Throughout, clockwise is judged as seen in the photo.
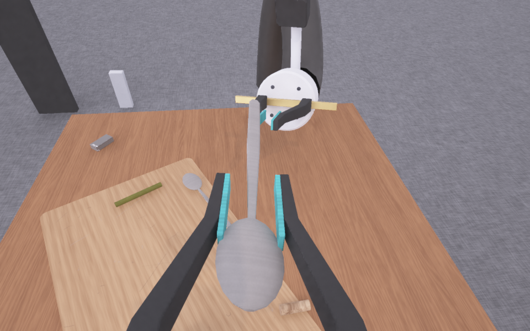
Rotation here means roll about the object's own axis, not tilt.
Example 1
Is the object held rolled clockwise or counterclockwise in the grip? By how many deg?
Clockwise, 12°
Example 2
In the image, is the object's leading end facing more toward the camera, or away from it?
Away
